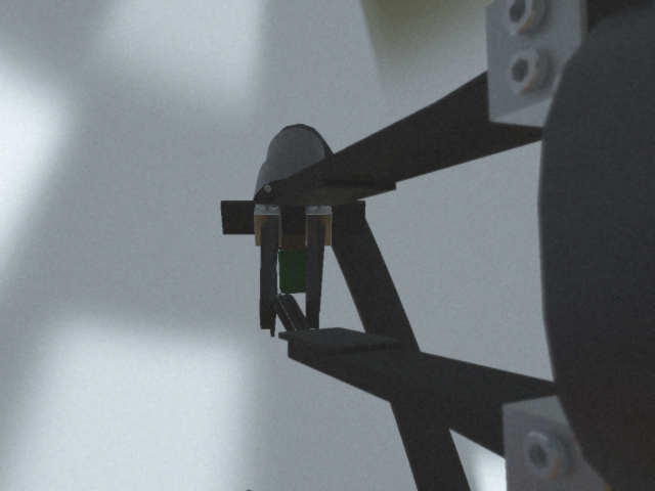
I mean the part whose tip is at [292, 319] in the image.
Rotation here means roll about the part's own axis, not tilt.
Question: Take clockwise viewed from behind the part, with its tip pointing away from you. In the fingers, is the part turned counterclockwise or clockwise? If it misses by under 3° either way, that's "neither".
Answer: clockwise
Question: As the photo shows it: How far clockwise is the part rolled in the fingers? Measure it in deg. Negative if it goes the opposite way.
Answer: -29.3
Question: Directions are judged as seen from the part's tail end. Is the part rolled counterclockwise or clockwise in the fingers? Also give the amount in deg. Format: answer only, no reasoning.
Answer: clockwise, 29.3°
